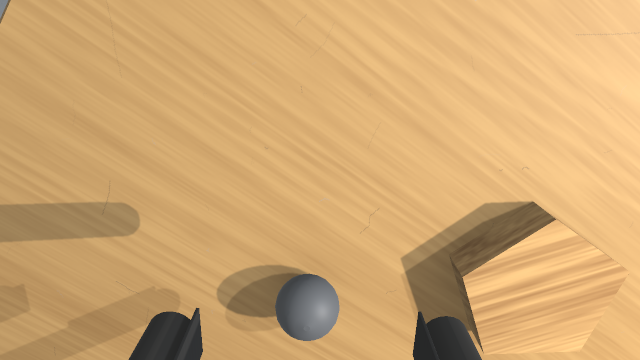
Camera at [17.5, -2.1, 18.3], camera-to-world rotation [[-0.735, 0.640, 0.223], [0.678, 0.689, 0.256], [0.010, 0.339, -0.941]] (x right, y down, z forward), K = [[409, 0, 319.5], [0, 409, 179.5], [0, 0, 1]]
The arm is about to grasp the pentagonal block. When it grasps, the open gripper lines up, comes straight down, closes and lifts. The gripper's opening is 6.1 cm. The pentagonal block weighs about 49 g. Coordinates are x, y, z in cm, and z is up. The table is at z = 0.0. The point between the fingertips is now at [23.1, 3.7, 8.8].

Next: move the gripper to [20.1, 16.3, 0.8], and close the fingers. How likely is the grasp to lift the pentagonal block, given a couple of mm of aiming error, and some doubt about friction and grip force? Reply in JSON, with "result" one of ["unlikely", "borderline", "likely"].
{"result": "likely"}

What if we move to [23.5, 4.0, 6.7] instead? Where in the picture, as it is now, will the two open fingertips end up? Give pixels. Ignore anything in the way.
[217, 299] and [398, 302]

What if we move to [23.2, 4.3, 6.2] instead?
[234, 290] and [409, 293]
